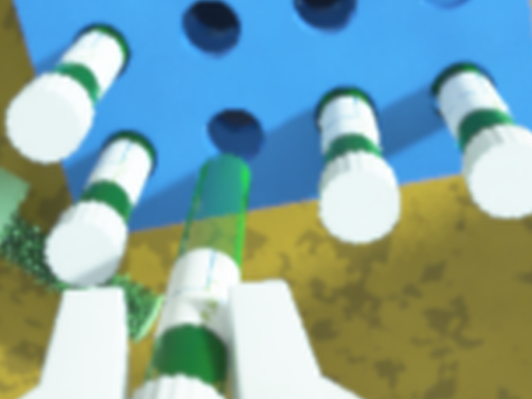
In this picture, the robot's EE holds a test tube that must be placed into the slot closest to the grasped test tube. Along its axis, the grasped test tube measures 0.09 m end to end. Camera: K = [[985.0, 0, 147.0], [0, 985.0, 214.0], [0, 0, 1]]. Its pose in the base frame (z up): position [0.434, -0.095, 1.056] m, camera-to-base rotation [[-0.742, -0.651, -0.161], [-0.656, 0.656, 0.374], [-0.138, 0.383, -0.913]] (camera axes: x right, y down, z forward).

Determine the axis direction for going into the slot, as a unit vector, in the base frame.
[0.00, 0.00, -1.00]
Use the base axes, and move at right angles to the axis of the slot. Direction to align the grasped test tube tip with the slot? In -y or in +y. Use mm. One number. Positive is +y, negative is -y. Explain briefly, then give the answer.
Move right ≈ 0.4 mm, along [-0.84, -0.55, 0.00]
Move away from the camera ≈ -1.1 mm, along [-0.55, 0.84, 0.00]
y: 0.4 × -0.55 + -1.1 × 0.84 = -1.1 mm
So: -1.1
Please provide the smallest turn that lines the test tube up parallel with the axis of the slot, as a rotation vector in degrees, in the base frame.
[0, 0, 0]
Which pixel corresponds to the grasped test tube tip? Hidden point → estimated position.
(224, 176)
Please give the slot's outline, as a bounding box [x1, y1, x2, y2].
[204, 107, 264, 165]
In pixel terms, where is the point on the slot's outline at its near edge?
(239, 108)
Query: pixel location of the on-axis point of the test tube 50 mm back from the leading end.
(201, 296)
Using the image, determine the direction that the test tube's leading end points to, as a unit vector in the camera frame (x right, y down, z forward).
[0.14, -0.38, 0.91]
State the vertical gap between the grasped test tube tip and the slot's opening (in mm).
21.7 mm
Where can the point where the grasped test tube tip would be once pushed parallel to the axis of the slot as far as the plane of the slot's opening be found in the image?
(231, 141)
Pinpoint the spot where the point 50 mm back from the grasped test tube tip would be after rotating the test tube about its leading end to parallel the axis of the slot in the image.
(201, 296)
